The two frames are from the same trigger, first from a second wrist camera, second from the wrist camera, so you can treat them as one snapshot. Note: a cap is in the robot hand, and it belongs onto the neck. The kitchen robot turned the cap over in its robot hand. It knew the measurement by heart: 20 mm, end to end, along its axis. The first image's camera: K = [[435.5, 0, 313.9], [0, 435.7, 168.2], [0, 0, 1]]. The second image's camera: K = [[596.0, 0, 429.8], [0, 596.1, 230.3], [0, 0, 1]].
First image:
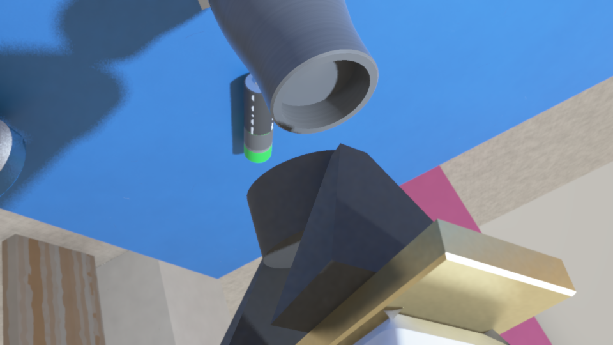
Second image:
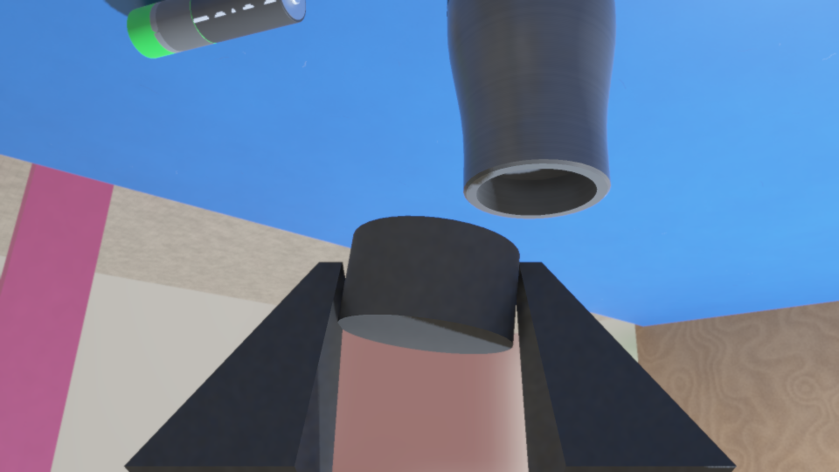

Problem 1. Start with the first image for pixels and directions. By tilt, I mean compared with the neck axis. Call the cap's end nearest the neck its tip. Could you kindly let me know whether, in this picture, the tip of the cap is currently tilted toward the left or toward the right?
The tip is tilted toward the right.

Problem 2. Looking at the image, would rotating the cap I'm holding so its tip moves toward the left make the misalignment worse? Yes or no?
No

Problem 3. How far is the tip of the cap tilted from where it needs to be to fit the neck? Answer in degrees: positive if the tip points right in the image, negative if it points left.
+5°

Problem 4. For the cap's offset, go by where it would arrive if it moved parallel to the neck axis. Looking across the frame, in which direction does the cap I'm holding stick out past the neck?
To the left.

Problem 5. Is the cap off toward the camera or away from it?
away

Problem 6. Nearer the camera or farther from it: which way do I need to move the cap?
Nearer the camera.

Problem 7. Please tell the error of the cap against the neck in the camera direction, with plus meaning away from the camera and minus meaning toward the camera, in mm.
+15.8 mm

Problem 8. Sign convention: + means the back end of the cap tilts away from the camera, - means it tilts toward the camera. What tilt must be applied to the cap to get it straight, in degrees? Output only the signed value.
-3
